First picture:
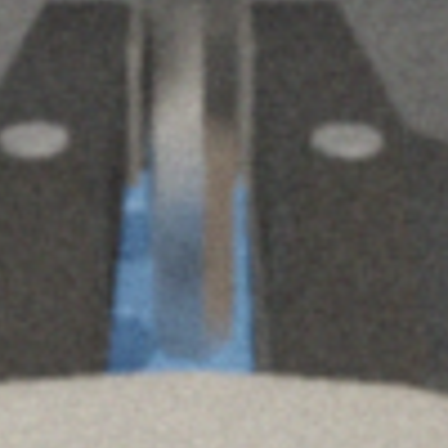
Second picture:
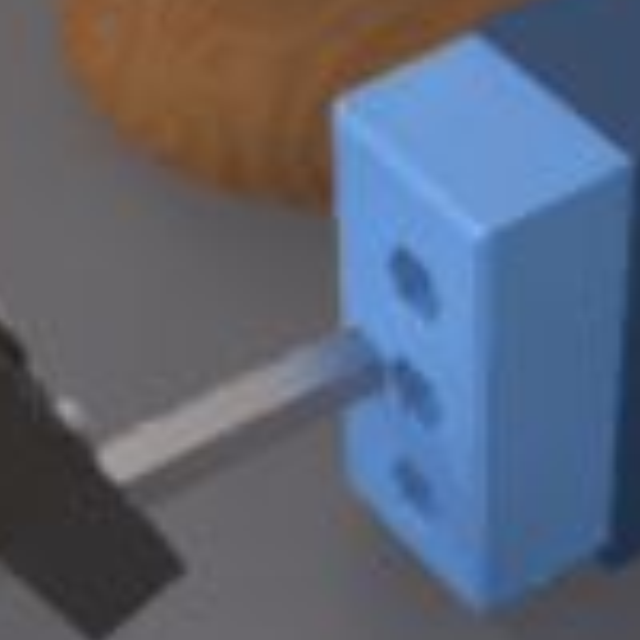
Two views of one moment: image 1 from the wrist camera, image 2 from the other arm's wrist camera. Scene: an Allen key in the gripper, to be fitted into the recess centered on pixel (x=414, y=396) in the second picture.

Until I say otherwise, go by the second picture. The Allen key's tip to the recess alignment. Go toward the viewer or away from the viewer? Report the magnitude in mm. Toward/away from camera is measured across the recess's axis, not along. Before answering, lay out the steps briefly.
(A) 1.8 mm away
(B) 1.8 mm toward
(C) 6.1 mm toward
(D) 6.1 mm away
The second picture: leading end at (366, 356), recess at (414, 396)
The first picture: leading end at (193, 334), recess at (116, 342)
Let g be the gap along the axis, d the offset away from the second picture's camera, and s the offset downward in the second picture
s ≈ -6.5 mm
In the second picture it looks 2.7 mm out along the axis: 0.91 g + 0.41 d + 0.01 s = 2.7
In the first picture it looks 8.9 mm across the axis (right is positive): 0.72 d - 0.69 s = 8.9
Solving: g = 0.3 mm, d = 6.1 mm
So: C
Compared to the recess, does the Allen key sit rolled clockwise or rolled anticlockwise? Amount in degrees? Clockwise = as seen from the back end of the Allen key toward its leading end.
16 degrees clockwise
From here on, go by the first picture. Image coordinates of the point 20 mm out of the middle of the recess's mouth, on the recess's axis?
(102, 226)
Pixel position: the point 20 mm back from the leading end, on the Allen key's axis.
(191, 217)
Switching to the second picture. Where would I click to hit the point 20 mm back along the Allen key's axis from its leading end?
(218, 429)
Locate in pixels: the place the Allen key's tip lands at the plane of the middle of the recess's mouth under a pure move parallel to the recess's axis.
(368, 355)
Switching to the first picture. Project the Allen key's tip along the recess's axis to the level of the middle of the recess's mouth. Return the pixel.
(193, 335)
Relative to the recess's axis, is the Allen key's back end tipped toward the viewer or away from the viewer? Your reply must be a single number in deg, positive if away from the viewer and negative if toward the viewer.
0
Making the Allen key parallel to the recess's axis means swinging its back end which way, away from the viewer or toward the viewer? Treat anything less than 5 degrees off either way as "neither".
neither
